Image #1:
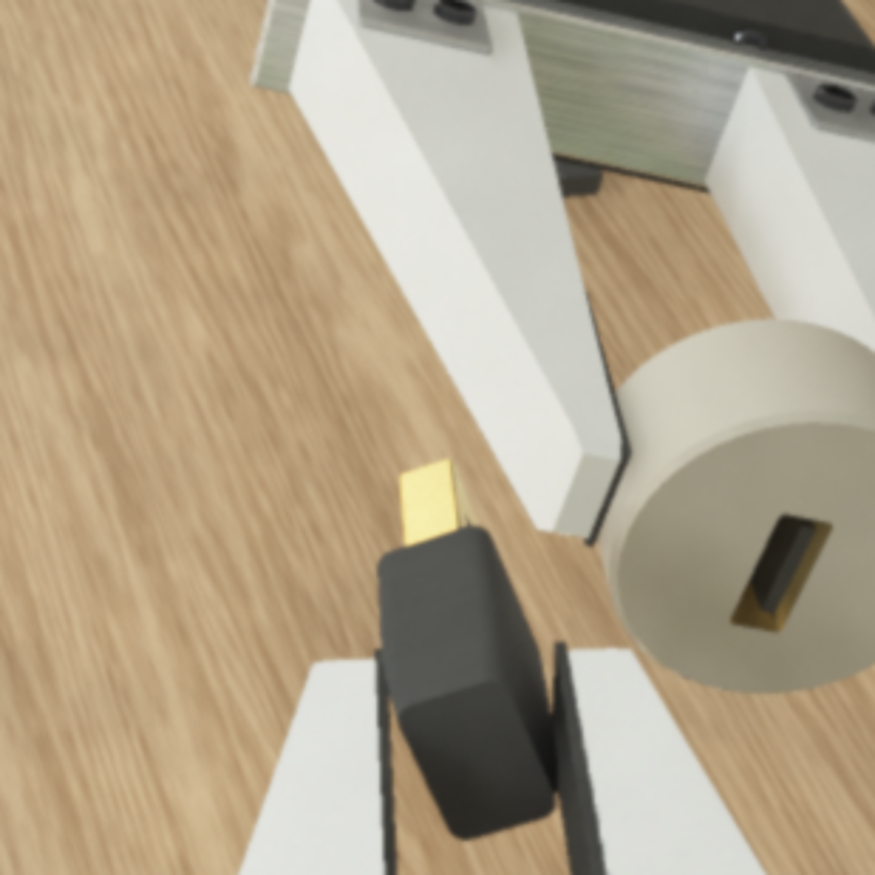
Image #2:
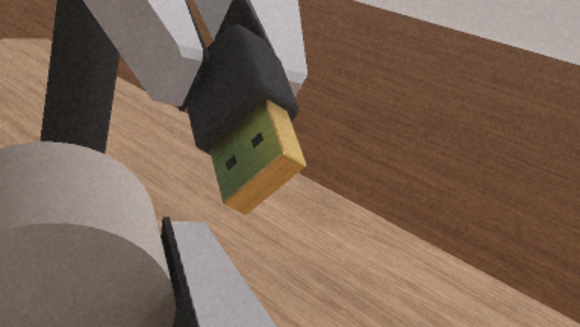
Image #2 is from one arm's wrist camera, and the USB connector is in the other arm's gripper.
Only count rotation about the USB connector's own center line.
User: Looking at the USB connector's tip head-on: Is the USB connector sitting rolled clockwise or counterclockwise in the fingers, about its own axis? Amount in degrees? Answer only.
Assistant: Clockwise, 19 degrees
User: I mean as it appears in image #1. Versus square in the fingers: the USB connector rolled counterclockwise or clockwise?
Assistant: Counterclockwise
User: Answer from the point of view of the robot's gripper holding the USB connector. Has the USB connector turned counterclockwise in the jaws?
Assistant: Yes
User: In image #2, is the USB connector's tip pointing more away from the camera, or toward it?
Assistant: Toward
